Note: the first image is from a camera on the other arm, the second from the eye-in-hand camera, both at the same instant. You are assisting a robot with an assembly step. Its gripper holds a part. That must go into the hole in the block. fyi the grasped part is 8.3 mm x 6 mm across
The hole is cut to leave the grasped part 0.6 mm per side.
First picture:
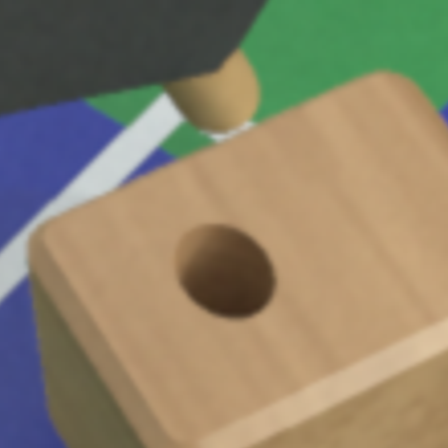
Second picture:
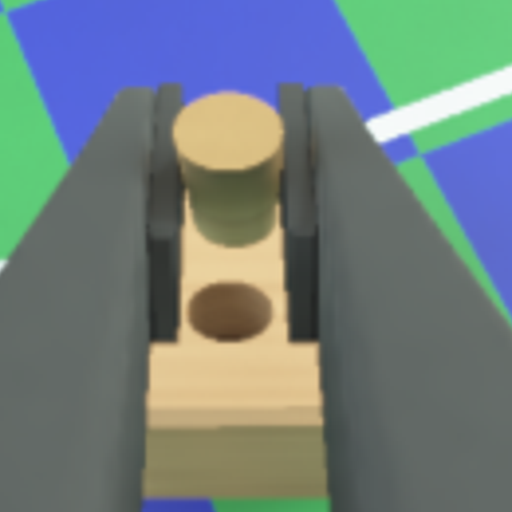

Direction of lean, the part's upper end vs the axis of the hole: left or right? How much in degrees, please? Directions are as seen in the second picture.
0.7° left
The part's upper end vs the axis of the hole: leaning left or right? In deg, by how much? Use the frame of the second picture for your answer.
0.7° left
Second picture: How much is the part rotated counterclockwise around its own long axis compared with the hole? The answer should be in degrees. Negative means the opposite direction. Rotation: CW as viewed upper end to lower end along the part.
0.0
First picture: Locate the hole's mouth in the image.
(224, 270)
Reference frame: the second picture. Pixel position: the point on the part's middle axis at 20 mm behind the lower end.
(232, 180)
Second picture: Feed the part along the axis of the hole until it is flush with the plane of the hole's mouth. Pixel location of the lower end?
(236, 315)
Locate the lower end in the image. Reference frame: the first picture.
(213, 87)
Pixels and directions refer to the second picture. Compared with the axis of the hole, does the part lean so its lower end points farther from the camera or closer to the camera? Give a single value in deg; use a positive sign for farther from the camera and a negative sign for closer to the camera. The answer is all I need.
18.0
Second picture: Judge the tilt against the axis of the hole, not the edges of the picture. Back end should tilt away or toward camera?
away
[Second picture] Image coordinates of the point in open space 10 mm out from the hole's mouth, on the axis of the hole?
(229, 270)
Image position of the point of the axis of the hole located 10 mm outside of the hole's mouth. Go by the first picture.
(220, 190)
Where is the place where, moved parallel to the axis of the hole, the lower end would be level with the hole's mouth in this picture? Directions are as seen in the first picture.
(224, 279)
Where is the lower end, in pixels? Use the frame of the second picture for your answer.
(235, 217)
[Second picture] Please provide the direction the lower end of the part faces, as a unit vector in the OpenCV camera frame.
[0.03, 0.33, 0.94]
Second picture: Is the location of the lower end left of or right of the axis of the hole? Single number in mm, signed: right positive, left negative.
0.7
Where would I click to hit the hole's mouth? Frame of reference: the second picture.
(229, 311)
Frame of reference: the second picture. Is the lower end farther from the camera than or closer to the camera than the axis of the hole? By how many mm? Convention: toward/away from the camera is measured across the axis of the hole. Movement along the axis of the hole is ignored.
0.4 mm closer
